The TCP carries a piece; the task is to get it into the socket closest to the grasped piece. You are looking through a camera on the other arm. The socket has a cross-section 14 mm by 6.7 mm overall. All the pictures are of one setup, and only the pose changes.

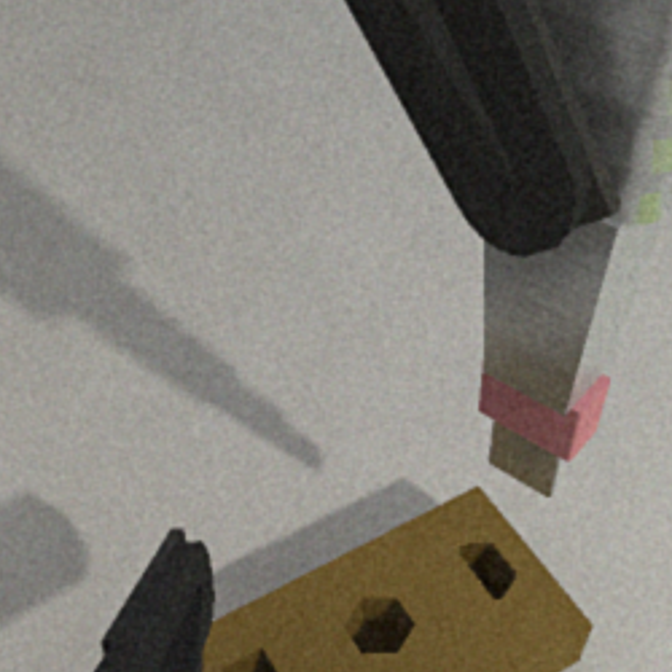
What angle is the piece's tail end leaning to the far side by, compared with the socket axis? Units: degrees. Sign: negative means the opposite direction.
0
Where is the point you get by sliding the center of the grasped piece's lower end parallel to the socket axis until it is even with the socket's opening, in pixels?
(510, 559)

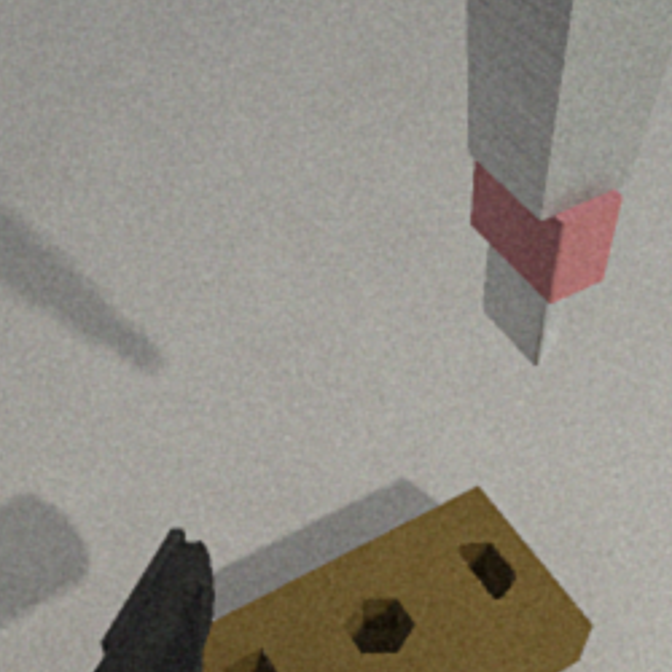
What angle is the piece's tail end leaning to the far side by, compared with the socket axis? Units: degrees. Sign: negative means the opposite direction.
0
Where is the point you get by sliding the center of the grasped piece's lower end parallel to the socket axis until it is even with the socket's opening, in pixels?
(489, 565)

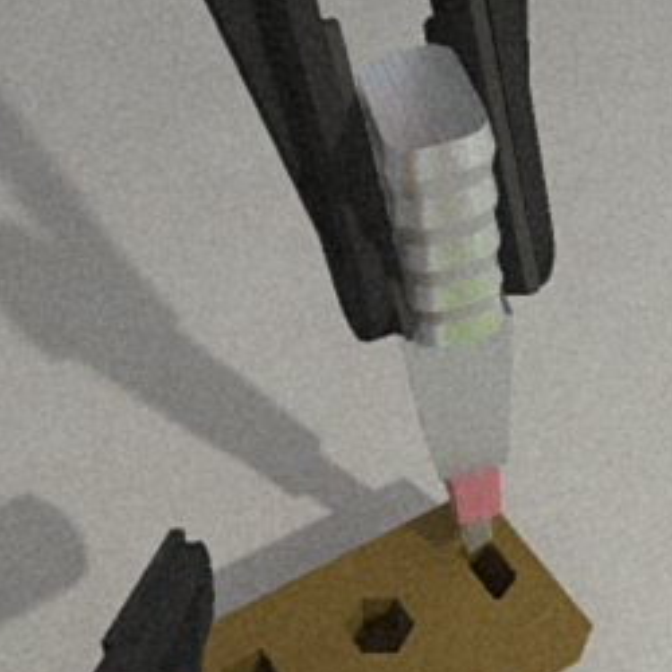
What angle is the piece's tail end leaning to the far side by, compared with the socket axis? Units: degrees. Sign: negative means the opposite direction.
+1
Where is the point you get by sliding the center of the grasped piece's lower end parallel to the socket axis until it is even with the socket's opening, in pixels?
(471, 540)

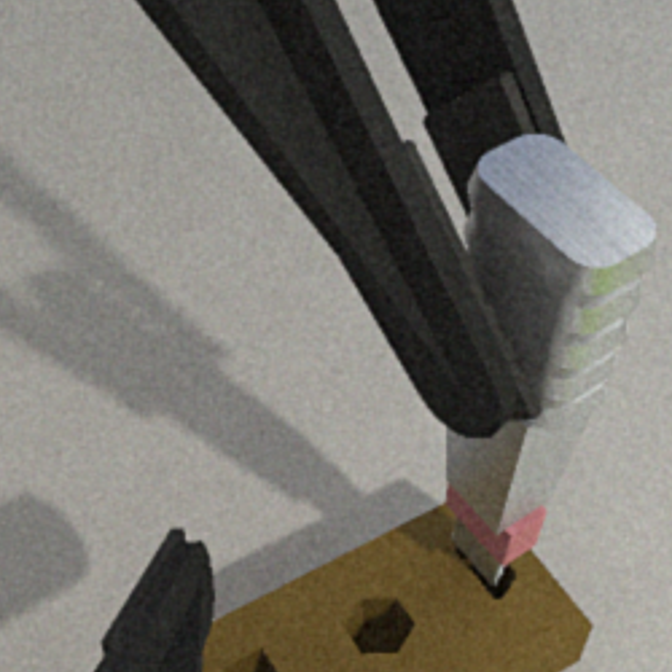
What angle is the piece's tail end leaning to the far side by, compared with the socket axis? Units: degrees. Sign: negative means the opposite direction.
-3
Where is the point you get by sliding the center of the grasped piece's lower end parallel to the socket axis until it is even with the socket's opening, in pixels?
(482, 557)

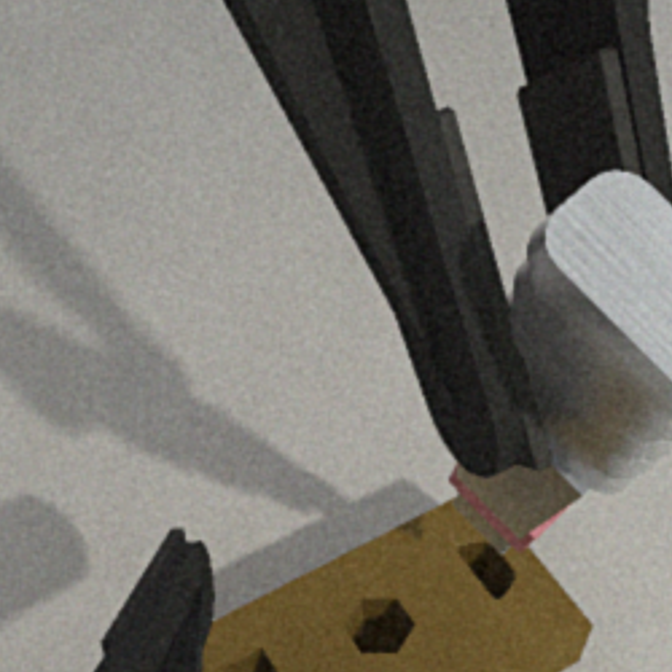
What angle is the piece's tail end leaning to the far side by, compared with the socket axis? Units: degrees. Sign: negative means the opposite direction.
-19
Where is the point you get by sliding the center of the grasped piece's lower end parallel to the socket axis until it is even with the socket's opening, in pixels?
(480, 567)

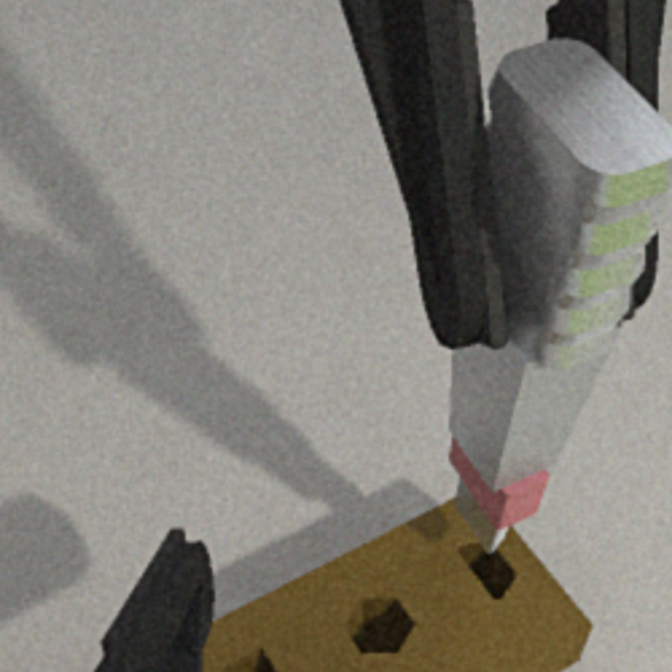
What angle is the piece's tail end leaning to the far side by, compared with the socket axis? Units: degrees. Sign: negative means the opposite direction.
-2
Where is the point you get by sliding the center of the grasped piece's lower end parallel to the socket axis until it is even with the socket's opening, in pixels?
(478, 552)

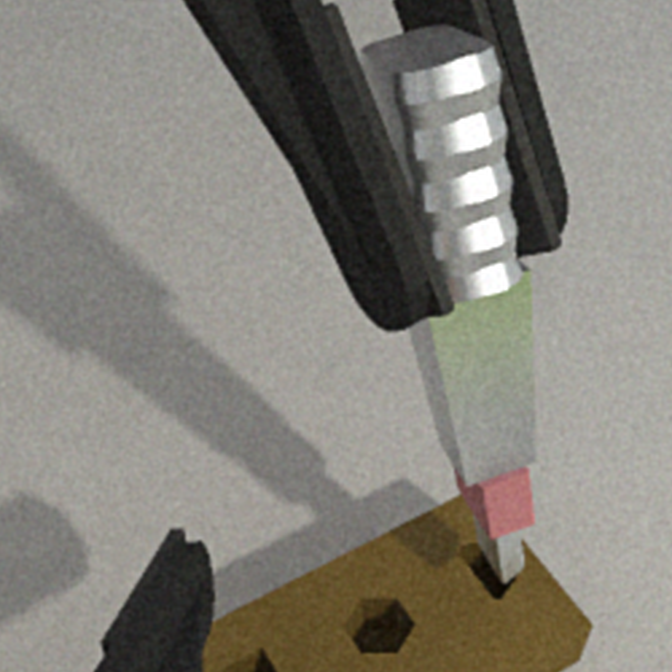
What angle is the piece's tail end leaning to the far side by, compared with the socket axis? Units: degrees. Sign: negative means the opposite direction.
+15
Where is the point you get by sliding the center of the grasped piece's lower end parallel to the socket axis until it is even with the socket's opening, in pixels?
(498, 585)

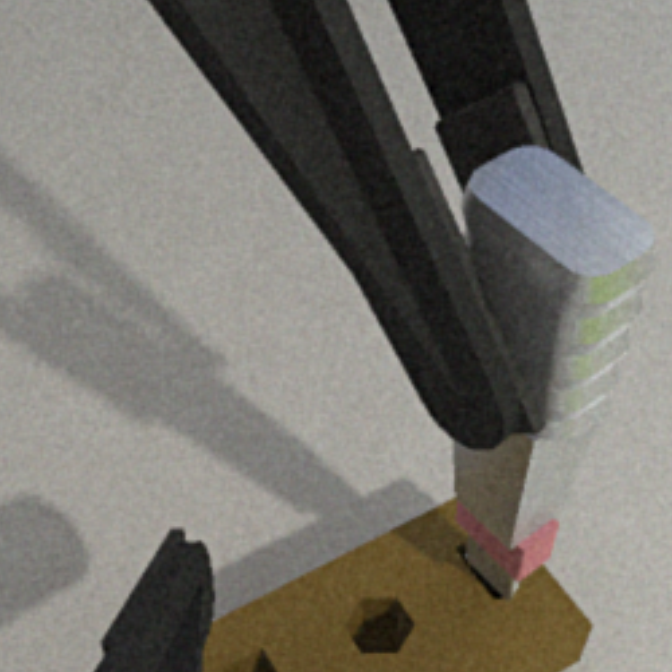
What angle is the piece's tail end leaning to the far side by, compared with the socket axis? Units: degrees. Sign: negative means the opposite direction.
-2
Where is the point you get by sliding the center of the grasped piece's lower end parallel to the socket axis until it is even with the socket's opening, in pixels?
(496, 574)
